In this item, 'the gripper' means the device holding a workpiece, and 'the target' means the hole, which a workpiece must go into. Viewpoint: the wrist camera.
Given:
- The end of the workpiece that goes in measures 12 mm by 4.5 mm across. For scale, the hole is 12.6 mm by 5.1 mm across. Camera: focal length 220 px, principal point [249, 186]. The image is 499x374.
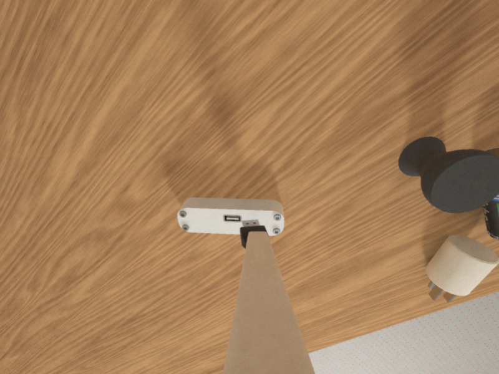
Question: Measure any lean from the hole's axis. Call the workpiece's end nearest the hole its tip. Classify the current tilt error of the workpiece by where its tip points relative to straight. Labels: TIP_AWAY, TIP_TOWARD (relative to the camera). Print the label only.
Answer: TIP_AWAY
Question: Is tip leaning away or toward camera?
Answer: away
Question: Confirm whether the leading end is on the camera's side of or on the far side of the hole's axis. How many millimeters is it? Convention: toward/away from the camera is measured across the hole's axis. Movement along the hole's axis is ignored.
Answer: camera's side, 3.7 mm
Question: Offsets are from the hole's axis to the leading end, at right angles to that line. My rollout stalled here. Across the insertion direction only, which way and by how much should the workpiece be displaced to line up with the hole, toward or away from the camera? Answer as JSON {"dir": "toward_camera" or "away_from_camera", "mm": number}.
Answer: {"dir": "away_from_camera", "mm": 3.7}
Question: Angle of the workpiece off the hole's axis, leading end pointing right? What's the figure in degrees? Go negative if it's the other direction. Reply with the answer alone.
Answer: -10
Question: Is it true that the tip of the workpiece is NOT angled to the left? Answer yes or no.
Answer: no
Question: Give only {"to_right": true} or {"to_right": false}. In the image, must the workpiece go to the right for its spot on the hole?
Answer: {"to_right": false}
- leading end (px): [250, 222]
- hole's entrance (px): [232, 218]
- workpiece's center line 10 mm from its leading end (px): [251, 229]
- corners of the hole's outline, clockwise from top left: [224, 215], [240, 216], [240, 221], [224, 220]
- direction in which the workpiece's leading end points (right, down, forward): [-0.13, -0.30, 0.94]
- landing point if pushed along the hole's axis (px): [250, 217]
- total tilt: 16°
